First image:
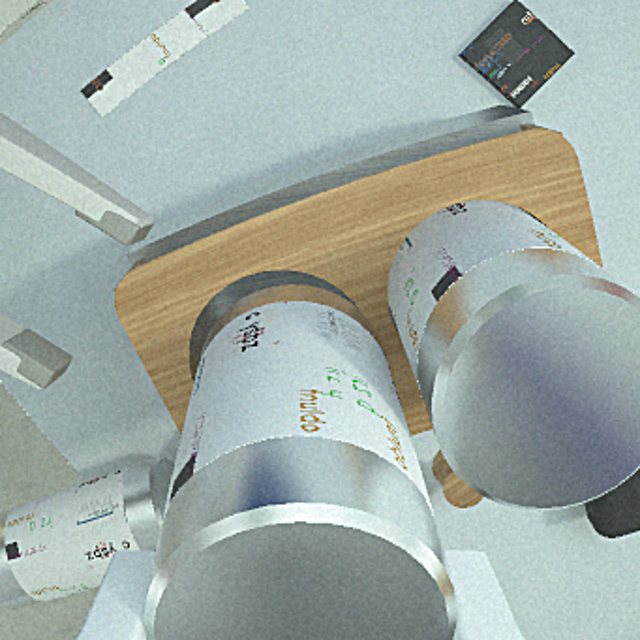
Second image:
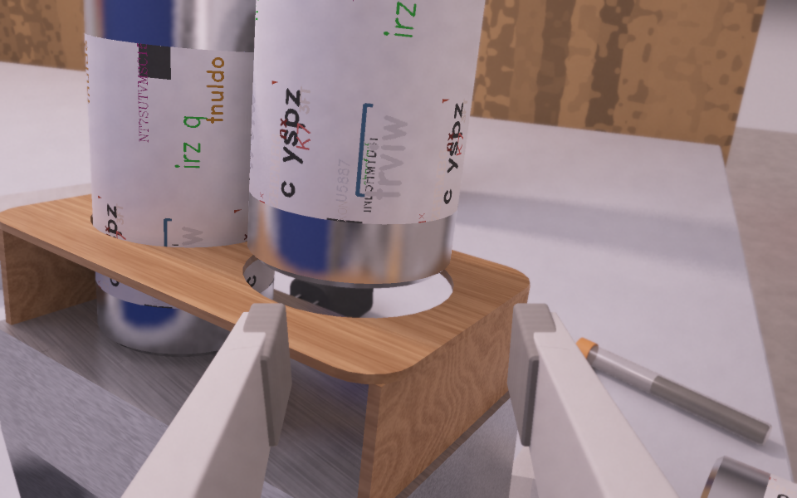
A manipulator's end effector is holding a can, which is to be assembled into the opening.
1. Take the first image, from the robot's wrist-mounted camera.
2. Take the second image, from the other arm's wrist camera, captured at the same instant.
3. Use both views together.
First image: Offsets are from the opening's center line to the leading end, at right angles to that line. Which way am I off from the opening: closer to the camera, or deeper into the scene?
Deeper into the scene.
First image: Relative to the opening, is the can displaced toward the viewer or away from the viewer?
Away from the viewer
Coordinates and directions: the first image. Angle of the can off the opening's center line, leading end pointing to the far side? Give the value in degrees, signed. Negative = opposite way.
-1
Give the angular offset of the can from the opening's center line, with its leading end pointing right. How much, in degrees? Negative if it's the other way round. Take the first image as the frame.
-1
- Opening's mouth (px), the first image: (280, 359)
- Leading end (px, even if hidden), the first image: (292, 369)
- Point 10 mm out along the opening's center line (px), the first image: (280, 372)
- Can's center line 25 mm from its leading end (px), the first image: (293, 407)
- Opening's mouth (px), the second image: (349, 273)
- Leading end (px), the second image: (349, 253)
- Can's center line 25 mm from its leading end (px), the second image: (357, 163)
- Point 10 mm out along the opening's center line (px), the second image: (352, 238)
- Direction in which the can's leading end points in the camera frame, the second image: [-0.10, 0.95, 0.30]
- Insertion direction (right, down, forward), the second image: [-0.10, 0.94, 0.33]
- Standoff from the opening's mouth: 4.1 mm
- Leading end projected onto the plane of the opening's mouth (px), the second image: (348, 267)
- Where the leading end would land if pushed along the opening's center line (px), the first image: (292, 364)
